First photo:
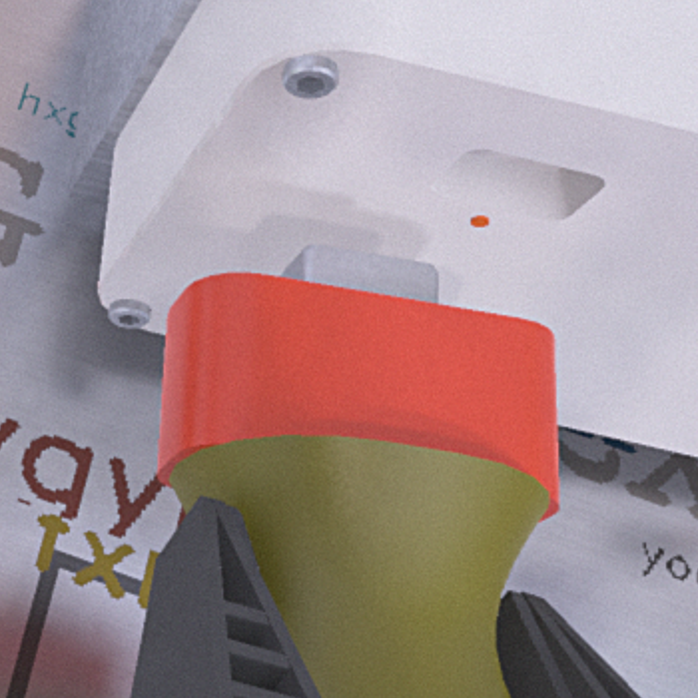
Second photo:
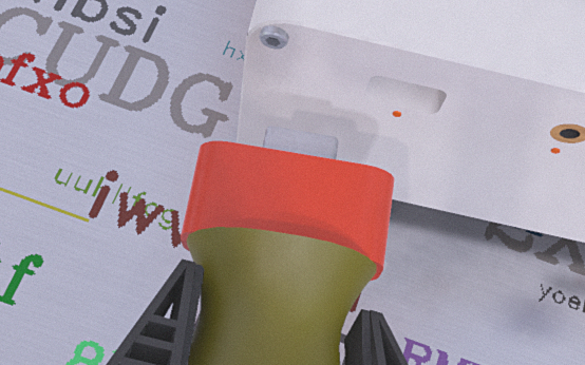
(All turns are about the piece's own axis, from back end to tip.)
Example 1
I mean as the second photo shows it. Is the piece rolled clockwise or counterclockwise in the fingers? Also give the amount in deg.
Counterclockwise, 12°
